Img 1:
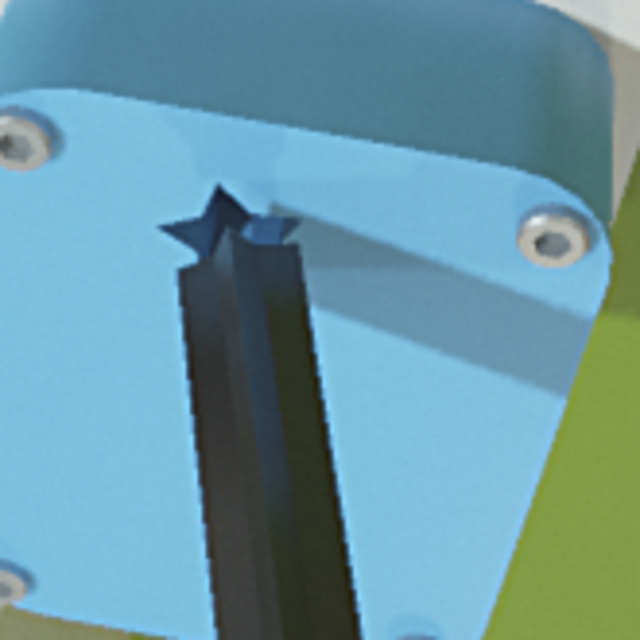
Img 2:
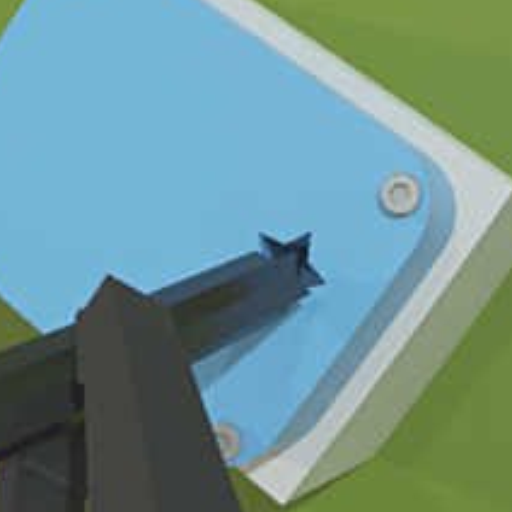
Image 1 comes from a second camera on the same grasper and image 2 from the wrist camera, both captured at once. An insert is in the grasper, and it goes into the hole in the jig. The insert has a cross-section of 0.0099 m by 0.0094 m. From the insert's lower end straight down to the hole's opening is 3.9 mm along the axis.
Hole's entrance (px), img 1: (233, 240)
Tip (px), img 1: (240, 266)
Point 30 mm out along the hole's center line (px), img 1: (173, 536)
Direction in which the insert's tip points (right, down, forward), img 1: [-0.12, -0.74, 0.66]
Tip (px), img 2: (278, 280)
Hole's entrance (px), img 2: (284, 269)
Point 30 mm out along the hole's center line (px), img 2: (206, 267)
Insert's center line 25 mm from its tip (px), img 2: (189, 322)
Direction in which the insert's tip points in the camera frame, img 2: [0.55, -0.07, 0.83]
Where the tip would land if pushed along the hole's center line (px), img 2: (287, 280)
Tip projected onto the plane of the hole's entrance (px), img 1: (247, 232)
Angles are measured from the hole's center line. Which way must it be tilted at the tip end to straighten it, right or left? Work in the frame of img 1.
right
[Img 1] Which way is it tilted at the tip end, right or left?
left
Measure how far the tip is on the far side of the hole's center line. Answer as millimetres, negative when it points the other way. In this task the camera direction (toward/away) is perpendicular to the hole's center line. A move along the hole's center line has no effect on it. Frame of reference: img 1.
-1
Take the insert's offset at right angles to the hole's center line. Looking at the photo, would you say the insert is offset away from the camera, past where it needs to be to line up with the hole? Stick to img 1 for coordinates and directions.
No
